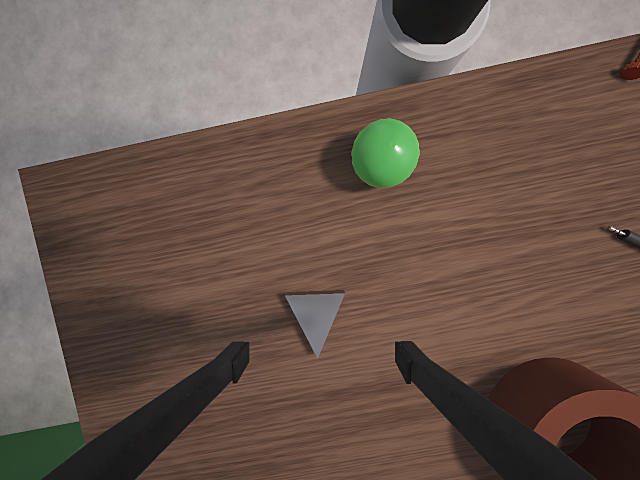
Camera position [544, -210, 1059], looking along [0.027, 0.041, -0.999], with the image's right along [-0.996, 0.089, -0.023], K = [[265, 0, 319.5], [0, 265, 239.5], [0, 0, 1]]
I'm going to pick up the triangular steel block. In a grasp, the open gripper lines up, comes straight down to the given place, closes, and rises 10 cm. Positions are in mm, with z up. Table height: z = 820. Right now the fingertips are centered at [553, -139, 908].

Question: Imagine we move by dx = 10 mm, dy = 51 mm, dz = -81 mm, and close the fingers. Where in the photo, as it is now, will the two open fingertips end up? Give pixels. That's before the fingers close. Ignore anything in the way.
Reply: [270, 366] and [364, 366]

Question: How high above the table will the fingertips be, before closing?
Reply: 8 mm

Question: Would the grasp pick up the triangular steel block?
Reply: No

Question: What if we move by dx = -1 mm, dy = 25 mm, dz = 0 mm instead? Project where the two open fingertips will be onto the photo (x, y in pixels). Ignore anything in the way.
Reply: [255, 392] and [399, 392]

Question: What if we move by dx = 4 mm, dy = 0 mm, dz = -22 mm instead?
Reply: [253, 336] and [380, 336]
